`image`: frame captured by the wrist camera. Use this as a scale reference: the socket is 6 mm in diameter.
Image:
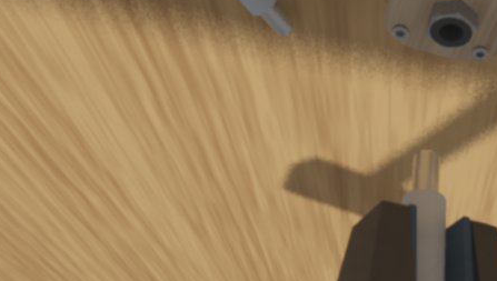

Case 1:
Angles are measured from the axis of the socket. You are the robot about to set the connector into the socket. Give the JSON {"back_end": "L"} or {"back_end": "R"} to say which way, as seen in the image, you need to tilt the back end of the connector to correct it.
{"back_end": "L"}
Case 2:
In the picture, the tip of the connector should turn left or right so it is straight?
right
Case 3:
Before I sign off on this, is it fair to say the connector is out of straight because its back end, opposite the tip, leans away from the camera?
No
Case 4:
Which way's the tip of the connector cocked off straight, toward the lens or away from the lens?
Away
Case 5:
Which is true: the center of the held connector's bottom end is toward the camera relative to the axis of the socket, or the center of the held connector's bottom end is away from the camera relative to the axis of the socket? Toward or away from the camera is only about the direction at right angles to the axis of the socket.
toward
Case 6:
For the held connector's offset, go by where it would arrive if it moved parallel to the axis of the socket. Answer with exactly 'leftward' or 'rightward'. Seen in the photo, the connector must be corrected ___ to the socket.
rightward
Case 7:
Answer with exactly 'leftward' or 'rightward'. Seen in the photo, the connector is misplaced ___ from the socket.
leftward
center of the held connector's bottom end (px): (427, 155)
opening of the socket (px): (451, 32)
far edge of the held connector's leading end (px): (426, 160)
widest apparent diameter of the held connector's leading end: 18 px
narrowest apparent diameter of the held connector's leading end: 11 px
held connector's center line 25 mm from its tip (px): (420, 266)
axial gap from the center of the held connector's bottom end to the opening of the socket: 36 mm
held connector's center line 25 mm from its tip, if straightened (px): (412, 269)
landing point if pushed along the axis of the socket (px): (442, 29)
